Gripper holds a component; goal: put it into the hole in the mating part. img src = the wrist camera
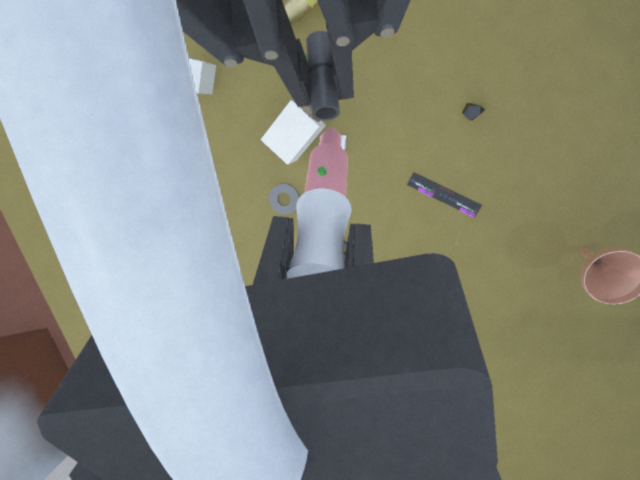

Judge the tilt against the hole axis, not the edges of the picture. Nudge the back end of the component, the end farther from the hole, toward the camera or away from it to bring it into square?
Away from it

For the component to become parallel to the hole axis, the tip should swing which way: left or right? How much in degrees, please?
7° left

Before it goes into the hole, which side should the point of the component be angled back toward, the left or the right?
It should be angled back toward the left.
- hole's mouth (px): (326, 113)
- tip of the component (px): (331, 132)
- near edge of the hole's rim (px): (325, 107)
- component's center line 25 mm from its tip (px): (327, 170)
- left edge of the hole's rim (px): (315, 114)
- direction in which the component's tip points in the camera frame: [0.08, -0.77, 0.63]
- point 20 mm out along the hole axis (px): (329, 155)
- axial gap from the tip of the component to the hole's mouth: 9.4 mm
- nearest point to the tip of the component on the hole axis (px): (327, 132)
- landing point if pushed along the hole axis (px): (330, 113)
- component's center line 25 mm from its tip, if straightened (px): (336, 186)
